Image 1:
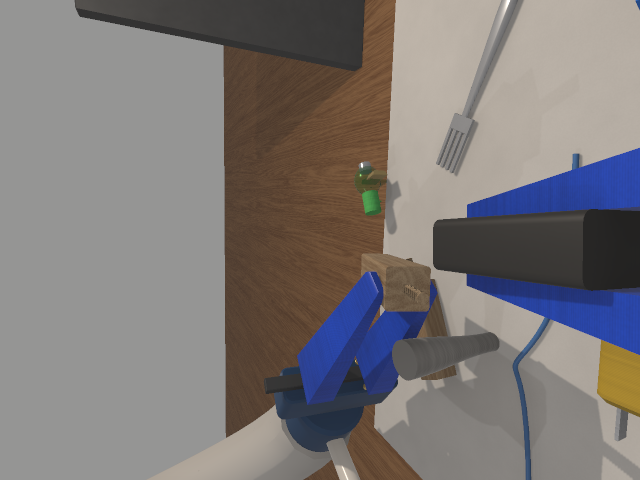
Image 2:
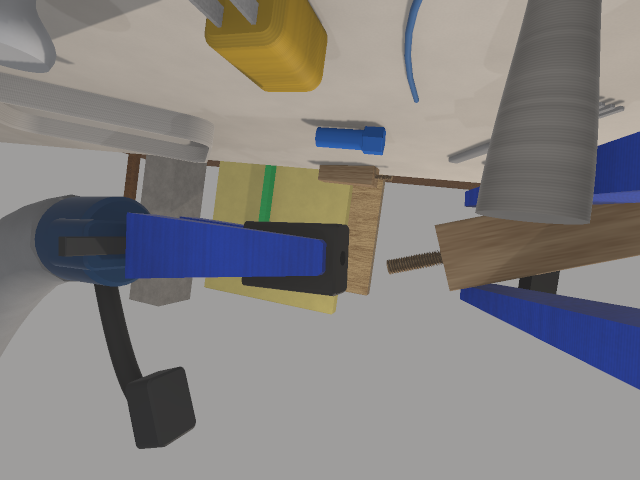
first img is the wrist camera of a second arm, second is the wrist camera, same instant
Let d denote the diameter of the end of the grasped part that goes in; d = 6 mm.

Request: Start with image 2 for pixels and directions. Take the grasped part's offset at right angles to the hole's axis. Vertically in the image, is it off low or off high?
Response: Low
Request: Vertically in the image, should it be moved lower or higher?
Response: Higher
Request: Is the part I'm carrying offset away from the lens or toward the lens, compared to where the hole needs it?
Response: It's offset toward the lens.
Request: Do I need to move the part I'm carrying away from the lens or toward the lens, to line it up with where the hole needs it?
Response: I need to move it away from the lens.
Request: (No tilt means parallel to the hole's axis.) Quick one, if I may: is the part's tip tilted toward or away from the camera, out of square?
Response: Toward
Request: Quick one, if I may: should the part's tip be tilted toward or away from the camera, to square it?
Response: Away
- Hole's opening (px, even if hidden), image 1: (470, 243)
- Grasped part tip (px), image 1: (422, 298)
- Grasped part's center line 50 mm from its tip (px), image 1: (391, 278)
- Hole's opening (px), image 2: (342, 258)
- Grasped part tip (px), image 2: (388, 267)
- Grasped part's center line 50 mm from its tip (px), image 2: (532, 239)
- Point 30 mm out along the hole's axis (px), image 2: (405, 262)
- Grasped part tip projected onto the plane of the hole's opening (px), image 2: (321, 262)
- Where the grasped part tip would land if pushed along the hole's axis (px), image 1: (469, 311)
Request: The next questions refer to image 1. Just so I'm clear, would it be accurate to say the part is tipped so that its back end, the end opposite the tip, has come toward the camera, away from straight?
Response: No
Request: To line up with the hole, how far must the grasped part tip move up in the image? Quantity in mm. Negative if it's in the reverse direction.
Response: 25.0
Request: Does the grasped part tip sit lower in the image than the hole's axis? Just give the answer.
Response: Yes
